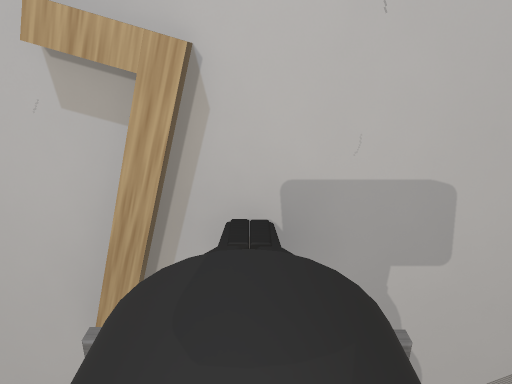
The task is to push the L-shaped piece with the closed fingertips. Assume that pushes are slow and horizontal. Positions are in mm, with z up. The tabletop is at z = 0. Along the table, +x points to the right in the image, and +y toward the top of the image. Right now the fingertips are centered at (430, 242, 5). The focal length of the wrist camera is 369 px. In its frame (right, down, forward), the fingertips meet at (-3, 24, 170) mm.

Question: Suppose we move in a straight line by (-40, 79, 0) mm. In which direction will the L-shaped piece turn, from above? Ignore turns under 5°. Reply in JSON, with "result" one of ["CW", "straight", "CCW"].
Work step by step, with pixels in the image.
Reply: The push goes from (249, 244) to (144, 64).
In the image, it goes mostly up.
The center of mass is at (127, 181).
The push's line passes right of the center of mass.
Pushing up, right of the center of mass, turns it counterclockwise.
Answer: {"result": "CCW"}
